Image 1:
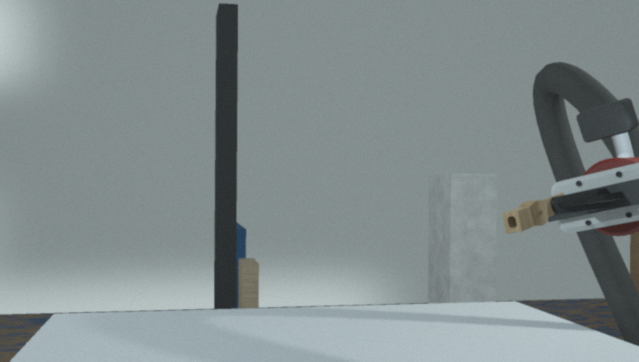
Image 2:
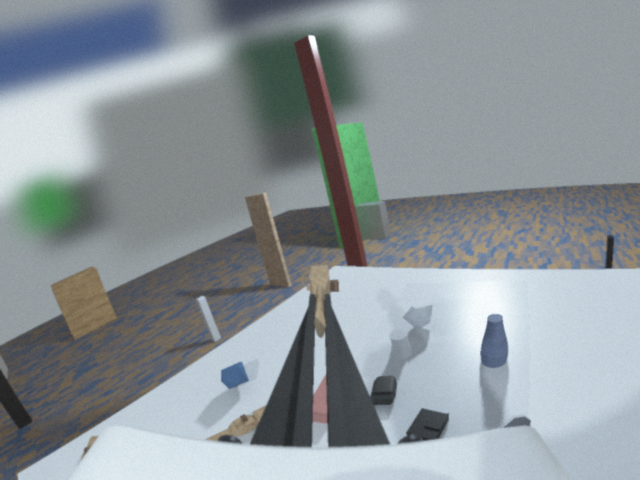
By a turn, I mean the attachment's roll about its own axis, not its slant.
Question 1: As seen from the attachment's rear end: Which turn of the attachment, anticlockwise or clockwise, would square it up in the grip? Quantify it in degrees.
Clockwise, 3°
